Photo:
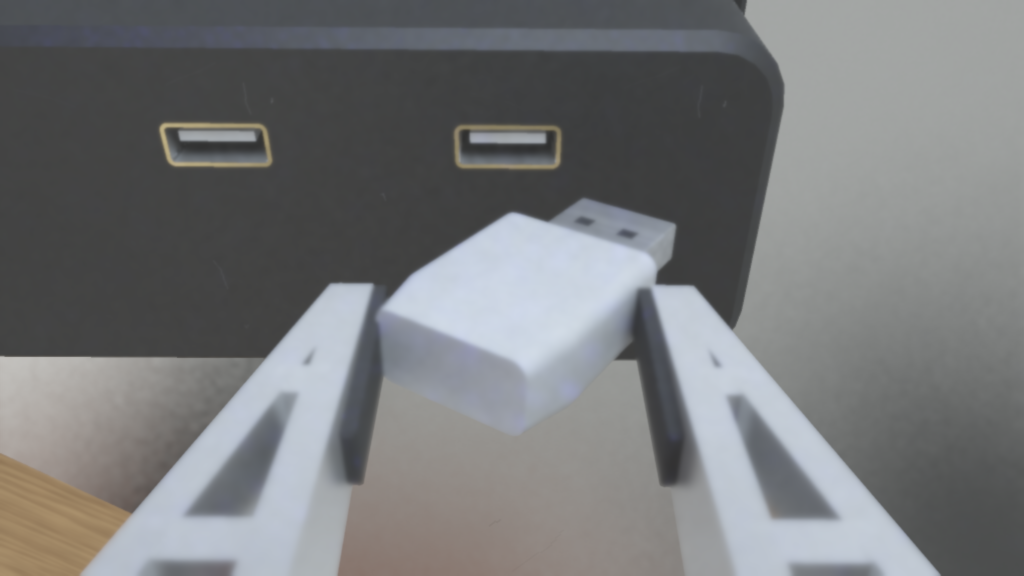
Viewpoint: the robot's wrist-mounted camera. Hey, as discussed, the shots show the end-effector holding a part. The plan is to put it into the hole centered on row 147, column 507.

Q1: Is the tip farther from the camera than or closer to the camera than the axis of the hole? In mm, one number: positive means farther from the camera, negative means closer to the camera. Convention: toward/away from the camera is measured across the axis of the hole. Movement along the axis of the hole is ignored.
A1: +5
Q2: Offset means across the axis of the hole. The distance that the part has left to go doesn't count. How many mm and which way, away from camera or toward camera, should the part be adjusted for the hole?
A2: 5 mm toward the camera.
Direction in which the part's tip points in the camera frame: [0.54, -0.41, 0.74]
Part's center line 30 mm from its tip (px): [480, 345]
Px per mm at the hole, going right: 7.8
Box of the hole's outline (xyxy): [458, 128, 557, 164]
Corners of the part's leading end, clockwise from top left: [582, 196], [676, 223], [671, 259], [579, 231]
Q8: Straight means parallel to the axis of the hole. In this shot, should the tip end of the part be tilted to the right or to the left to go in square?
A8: It should be tilted to the left.
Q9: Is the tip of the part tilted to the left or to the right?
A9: The tip is tilted to the right.
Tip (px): [626, 227]
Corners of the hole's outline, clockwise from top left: [458, 128], [557, 129], [555, 164], [459, 164]
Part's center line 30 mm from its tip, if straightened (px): [664, 405]
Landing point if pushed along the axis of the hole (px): [614, 171]
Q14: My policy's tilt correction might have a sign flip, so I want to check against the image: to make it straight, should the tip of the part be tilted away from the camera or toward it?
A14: The tip should be tilted toward the camera.
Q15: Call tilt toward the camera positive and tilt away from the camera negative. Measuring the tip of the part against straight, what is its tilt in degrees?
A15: -11°
